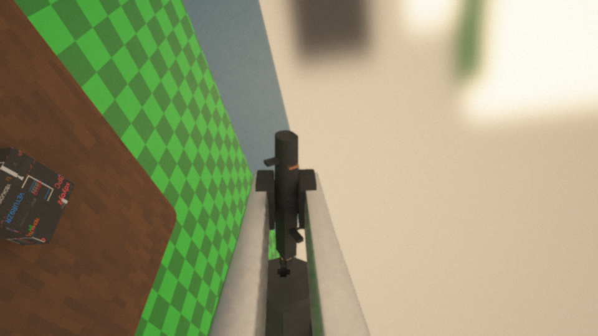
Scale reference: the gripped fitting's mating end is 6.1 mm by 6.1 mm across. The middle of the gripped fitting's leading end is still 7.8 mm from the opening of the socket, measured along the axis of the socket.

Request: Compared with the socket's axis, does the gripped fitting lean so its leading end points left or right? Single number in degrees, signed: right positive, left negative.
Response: -0.7
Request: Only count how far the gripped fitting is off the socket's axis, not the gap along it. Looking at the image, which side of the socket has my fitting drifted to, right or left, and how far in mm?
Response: Right, 1.3 mm
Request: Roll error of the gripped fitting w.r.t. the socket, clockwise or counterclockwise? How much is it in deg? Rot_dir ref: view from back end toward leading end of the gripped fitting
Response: 34.3° counterclockwise
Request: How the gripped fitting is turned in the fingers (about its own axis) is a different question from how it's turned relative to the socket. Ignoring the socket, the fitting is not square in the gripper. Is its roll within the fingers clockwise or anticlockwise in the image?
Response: Anticlockwise
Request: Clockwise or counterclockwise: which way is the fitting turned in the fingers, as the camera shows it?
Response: counterclockwise
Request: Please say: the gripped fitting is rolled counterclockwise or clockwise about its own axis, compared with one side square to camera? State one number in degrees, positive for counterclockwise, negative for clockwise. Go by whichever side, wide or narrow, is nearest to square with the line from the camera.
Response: 30.2
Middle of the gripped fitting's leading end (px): (285, 263)
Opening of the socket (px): (283, 271)
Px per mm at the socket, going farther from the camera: 1.5
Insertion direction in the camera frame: [-0.01, 0.85, 0.53]
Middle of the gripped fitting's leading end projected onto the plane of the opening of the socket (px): (286, 273)
